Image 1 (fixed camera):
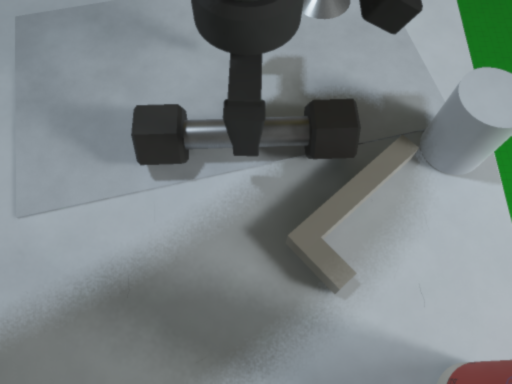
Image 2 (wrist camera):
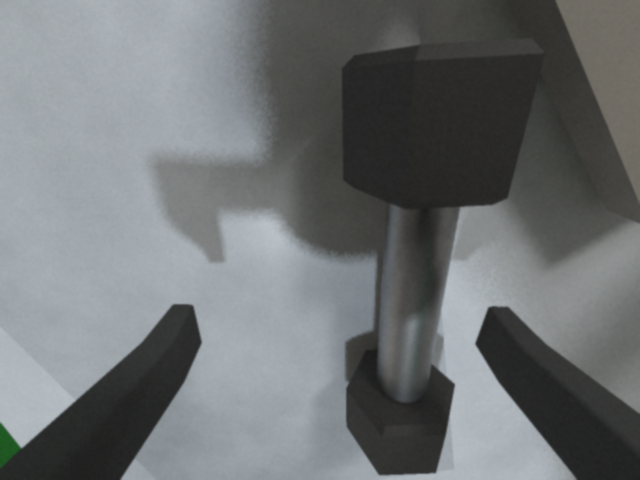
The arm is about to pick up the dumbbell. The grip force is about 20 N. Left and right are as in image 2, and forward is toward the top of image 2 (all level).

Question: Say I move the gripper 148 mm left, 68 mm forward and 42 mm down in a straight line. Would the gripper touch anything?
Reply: Yes
